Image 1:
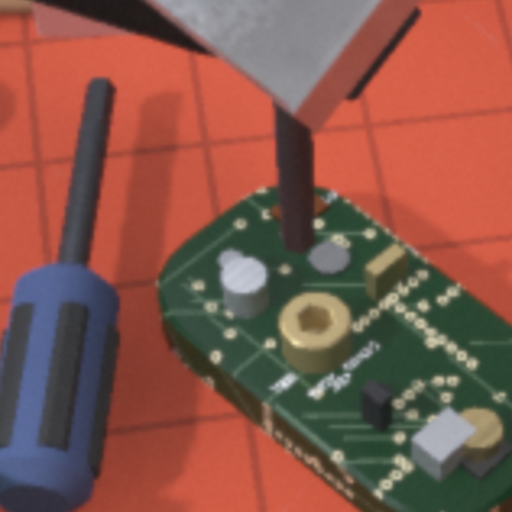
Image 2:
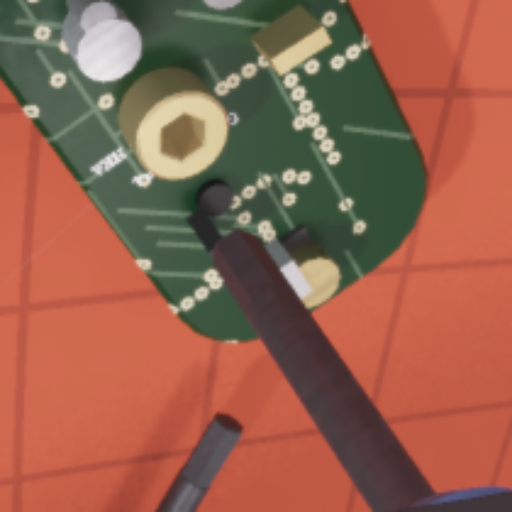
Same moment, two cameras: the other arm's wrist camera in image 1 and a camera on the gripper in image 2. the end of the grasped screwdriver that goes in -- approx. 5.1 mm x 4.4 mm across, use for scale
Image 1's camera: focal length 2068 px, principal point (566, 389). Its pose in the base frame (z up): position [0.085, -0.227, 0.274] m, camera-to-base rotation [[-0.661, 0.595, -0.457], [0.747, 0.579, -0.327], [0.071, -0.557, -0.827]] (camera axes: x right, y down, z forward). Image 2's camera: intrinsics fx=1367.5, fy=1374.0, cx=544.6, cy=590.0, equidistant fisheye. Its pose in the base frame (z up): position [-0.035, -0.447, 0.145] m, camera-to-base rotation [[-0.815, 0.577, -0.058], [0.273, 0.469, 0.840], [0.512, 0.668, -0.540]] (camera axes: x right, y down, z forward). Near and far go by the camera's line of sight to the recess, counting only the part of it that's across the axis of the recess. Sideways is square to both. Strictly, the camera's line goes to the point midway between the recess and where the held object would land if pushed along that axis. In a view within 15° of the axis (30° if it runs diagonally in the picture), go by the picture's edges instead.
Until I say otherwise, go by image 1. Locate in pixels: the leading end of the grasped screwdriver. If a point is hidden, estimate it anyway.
(298, 241)
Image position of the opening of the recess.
(315, 318)
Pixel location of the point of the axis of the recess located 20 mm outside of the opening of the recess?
(311, 237)
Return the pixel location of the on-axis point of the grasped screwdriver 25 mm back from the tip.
(293, 131)
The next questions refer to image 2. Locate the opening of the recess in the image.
(183, 137)
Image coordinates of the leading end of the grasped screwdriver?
(233, 248)
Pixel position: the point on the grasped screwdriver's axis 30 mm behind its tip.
(364, 444)
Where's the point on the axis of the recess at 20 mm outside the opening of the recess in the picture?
(249, 226)
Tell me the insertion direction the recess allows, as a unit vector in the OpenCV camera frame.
[-0.51, -0.67, 0.54]
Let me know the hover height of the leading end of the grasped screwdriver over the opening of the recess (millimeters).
21.4 mm
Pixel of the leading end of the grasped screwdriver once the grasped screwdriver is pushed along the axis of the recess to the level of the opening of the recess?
(164, 151)
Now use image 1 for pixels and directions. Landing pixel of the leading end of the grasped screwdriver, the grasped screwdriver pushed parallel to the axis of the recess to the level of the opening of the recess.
(303, 328)
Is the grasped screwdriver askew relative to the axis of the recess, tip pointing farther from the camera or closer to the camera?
Farther
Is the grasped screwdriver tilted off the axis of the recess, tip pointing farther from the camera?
Yes
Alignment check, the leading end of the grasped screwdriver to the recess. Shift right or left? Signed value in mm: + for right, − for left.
1.9
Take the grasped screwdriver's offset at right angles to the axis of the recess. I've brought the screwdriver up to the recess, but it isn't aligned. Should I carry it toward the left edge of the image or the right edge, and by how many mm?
The right edge, 1.9 mm
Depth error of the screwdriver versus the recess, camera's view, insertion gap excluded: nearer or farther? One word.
nearer
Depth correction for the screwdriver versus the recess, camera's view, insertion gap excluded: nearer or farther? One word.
farther
